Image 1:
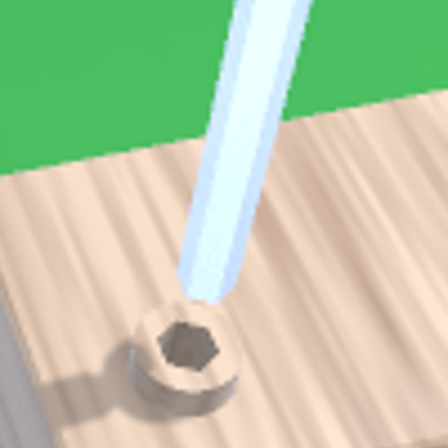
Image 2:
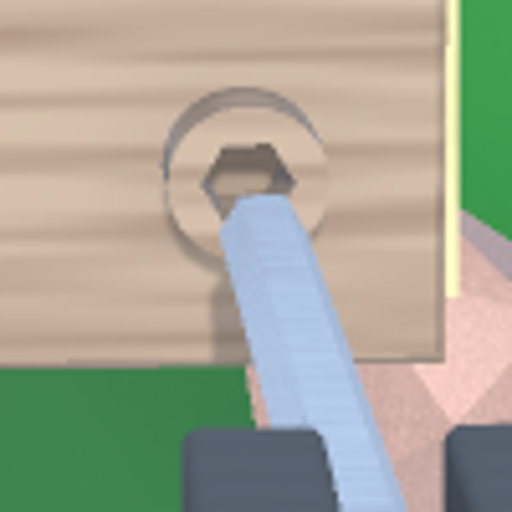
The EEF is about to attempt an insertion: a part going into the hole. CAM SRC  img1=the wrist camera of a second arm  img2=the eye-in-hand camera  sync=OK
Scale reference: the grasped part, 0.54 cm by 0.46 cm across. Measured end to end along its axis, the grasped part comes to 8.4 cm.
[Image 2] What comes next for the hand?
It's lined up and straight, so push it straight in.
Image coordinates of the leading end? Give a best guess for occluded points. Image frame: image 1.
(204, 282)
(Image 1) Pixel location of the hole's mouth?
(187, 345)
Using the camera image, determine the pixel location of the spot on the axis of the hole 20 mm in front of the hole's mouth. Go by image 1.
(219, 213)
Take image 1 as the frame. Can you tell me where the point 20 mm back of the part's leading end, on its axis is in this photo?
(240, 137)
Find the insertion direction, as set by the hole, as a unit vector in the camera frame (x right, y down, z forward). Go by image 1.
[0.04, 0.66, 0.75]
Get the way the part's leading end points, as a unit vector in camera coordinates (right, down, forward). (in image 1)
[0.04, 0.65, 0.76]
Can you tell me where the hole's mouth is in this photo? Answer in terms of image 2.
(248, 184)
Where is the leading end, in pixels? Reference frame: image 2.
(262, 230)
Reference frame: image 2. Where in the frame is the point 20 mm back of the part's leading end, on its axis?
(299, 348)
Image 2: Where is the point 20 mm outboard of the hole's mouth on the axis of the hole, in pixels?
(278, 289)
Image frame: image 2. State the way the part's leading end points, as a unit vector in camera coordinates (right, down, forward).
[0.03, -0.19, 0.98]
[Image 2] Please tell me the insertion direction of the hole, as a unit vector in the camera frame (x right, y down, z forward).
[0.04, -0.18, 0.98]
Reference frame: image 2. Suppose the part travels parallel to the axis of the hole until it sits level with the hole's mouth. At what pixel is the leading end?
(248, 181)
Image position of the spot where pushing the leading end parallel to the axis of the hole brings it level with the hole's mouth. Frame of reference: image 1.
(190, 345)
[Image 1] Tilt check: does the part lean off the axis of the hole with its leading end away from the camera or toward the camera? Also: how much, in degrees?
0.6° away
